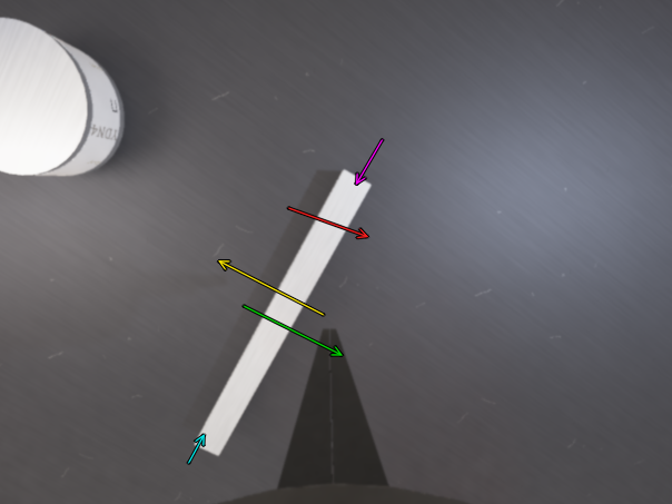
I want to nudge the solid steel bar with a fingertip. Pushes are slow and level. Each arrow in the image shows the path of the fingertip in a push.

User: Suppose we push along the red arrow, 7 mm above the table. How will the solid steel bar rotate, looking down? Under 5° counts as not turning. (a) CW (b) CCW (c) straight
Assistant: a

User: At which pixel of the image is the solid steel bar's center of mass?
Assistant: (278, 317)

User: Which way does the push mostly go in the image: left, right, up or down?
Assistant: right

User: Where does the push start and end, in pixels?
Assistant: From (288, 208) to (367, 236)
